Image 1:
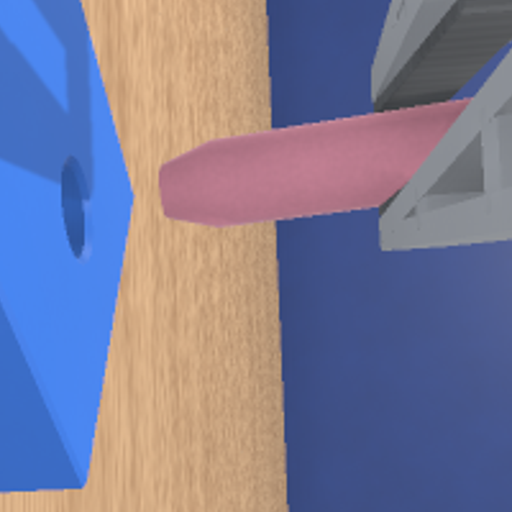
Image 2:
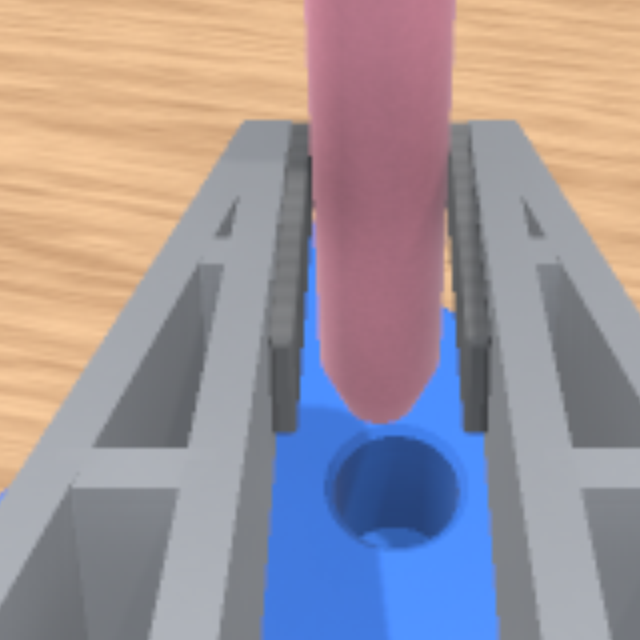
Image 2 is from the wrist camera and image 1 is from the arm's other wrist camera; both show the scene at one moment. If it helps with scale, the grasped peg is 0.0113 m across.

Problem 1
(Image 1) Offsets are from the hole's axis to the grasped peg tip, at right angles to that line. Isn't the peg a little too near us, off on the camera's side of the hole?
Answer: No
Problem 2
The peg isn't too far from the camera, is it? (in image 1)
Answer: Yes, it is.
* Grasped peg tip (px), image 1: [164, 191]
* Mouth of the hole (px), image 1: [77, 210]
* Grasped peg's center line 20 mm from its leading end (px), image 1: [319, 169]
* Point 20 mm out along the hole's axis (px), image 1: [226, 189]
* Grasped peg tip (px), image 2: [379, 392]
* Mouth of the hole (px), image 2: [396, 485]
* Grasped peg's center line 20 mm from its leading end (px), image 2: [379, 259]
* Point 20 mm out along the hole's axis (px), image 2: [398, 365]
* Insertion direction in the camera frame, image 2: [0.00, 0.74, 0.67]
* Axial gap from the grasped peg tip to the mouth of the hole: 11.4 mm
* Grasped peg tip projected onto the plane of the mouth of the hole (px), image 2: [379, 458]
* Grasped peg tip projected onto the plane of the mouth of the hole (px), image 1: [83, 203]
